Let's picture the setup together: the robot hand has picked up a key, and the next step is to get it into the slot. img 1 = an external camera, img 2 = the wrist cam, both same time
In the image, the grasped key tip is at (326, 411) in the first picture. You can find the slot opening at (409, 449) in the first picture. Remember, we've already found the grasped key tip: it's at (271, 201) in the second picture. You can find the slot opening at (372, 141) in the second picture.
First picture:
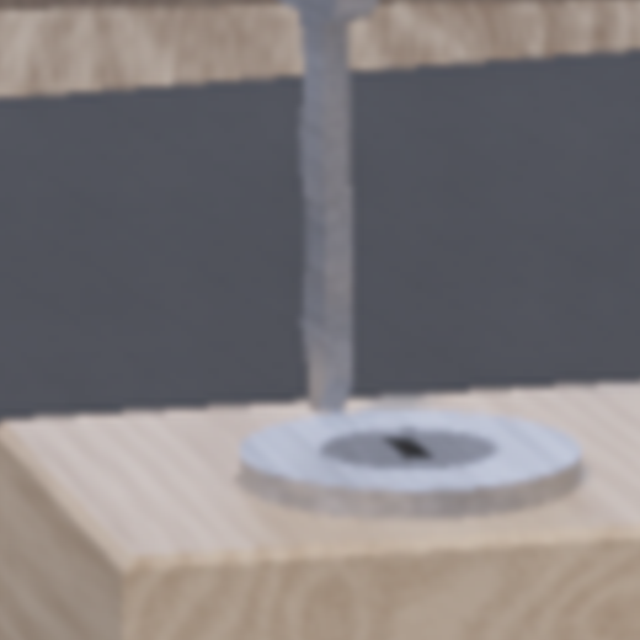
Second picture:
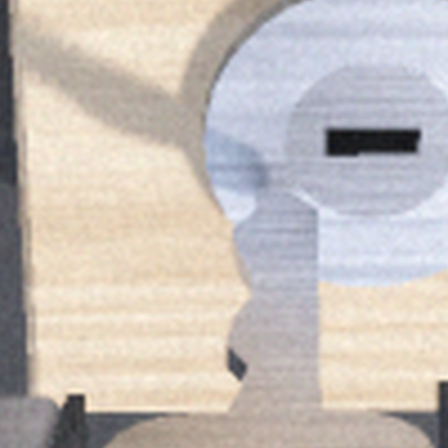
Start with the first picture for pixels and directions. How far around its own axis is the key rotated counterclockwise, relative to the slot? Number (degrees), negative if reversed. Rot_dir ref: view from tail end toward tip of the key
2
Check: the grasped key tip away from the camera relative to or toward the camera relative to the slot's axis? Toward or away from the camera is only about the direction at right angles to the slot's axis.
Away
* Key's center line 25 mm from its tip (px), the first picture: (323, 72)
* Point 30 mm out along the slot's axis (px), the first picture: (411, 38)
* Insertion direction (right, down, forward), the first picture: [0.05, 0.97, 0.24]
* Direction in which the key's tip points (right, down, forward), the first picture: [0.06, 0.97, 0.22]
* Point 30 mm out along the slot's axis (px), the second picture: (401, 363)
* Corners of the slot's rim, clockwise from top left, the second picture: (325, 128), (420, 127), (419, 154), (324, 155)
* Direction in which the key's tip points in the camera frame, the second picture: [-0.03, -0.47, 0.88]
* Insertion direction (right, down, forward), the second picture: [-0.05, -0.46, 0.89]
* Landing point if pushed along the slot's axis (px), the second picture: (270, 192)
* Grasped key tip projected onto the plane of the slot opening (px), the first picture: (326, 429)
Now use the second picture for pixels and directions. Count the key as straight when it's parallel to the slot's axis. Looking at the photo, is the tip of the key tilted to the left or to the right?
To the right.
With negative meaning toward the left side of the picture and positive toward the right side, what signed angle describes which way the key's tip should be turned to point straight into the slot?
-2°
